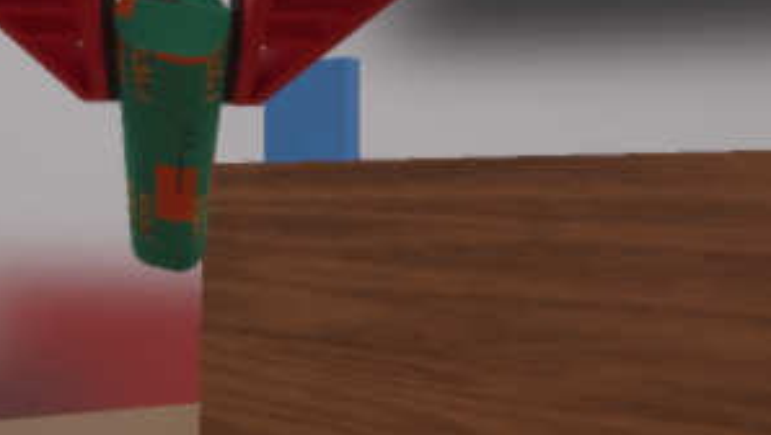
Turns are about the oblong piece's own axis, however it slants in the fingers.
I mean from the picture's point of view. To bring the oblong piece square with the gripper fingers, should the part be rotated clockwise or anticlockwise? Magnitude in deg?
anticlockwise, 11°
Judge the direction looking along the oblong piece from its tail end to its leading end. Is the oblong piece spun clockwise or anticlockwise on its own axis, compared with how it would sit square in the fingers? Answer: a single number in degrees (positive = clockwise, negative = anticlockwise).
11
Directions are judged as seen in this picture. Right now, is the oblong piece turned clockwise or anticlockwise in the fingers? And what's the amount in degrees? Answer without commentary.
clockwise, 11°
